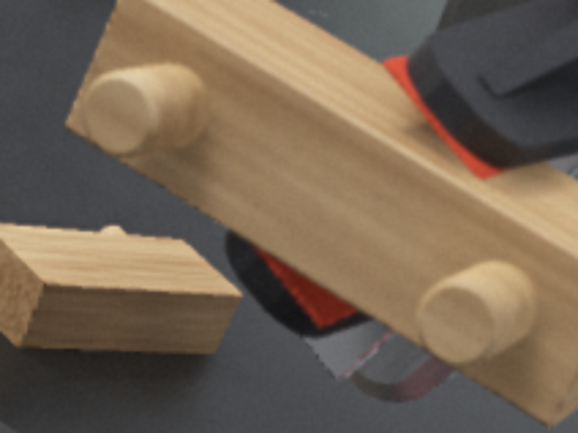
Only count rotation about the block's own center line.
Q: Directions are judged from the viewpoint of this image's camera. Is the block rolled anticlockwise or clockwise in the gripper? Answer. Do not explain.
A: Anticlockwise
